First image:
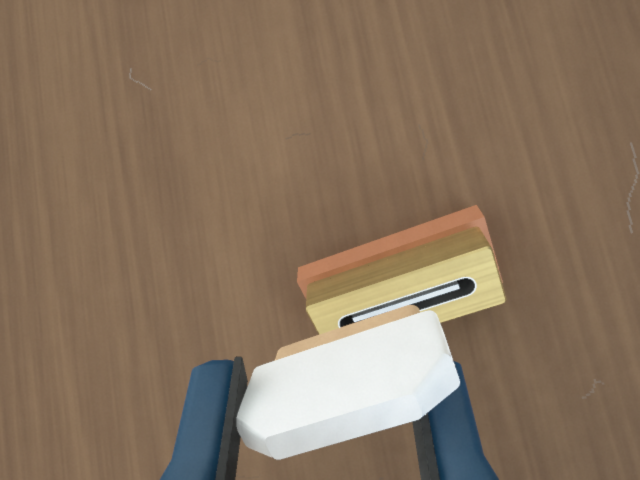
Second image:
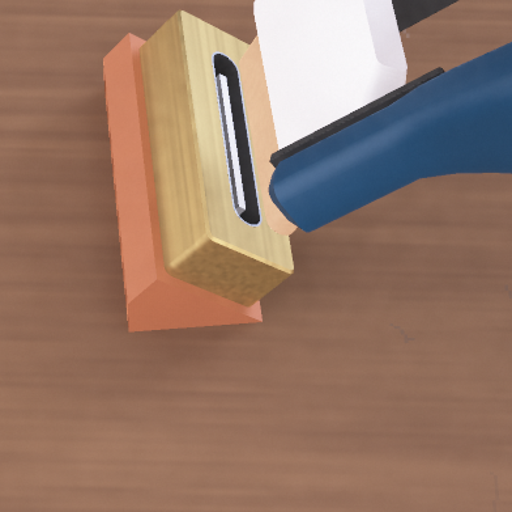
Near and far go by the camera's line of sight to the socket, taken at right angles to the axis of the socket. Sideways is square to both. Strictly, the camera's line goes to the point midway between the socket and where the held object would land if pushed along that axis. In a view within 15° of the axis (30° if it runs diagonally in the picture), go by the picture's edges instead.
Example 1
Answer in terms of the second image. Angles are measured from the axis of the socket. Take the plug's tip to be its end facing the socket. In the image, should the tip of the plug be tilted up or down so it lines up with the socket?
up

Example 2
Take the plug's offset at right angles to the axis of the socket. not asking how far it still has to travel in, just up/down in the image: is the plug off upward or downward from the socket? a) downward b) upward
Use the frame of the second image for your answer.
a

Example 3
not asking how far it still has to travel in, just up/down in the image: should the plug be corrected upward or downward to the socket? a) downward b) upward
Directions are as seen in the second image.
b

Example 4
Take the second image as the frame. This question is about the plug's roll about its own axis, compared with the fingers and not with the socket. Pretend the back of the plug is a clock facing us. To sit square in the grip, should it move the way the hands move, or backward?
It should move the way the hands move, 21°.

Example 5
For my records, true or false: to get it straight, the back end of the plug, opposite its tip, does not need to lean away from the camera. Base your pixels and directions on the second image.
False

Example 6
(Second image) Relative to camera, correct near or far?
Far

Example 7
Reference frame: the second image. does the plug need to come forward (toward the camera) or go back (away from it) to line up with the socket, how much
back, 13 mm
